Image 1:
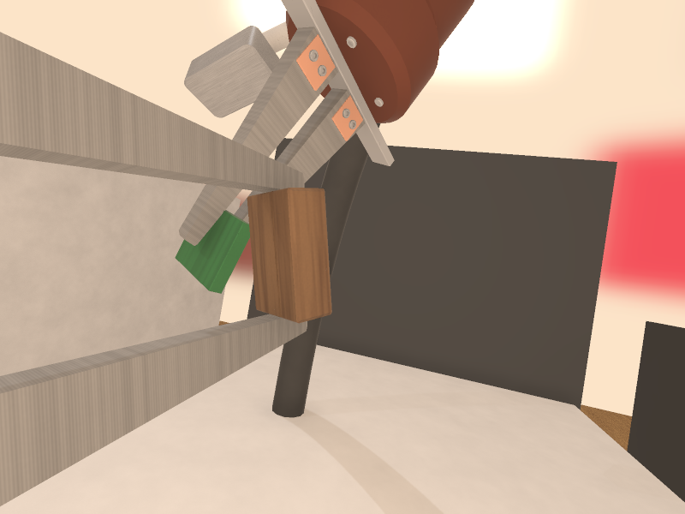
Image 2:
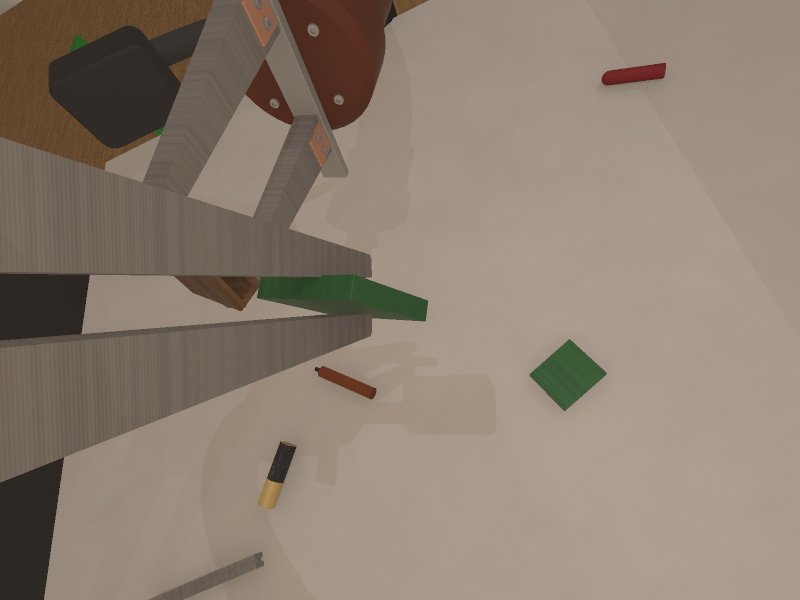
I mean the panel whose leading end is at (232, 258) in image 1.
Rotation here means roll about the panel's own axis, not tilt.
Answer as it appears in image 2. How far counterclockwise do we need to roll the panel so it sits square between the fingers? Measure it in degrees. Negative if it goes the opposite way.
+13

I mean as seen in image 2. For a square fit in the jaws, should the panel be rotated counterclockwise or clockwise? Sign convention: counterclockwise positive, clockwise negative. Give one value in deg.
+13

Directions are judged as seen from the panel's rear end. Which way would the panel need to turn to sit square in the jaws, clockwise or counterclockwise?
Counterclockwise

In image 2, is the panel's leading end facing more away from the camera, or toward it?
Away
